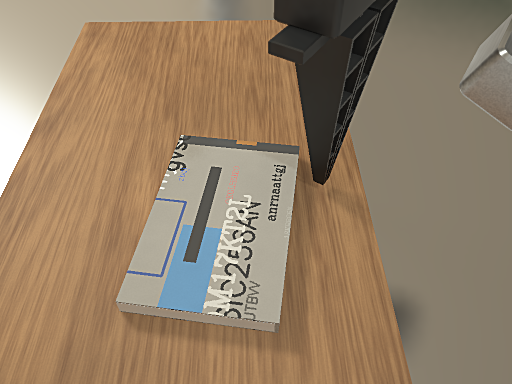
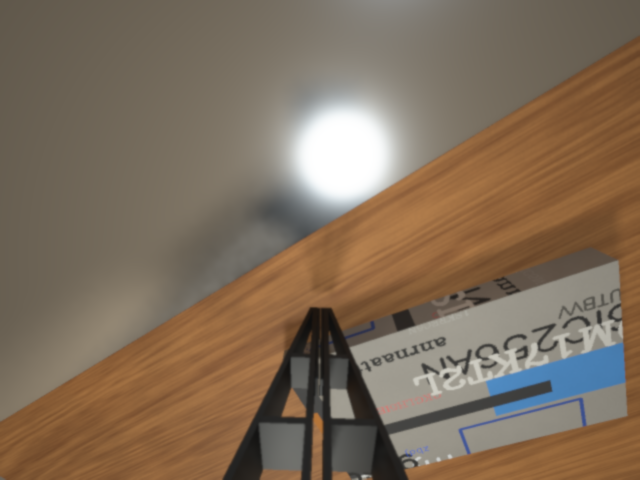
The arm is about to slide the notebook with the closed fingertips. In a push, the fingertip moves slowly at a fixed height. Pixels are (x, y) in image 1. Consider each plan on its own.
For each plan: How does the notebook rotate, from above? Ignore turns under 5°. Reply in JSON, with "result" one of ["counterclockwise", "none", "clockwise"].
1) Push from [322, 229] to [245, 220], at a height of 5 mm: {"result": "none"}
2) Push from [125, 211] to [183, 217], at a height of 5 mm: {"result": "none"}
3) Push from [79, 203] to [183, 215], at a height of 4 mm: {"result": "none"}
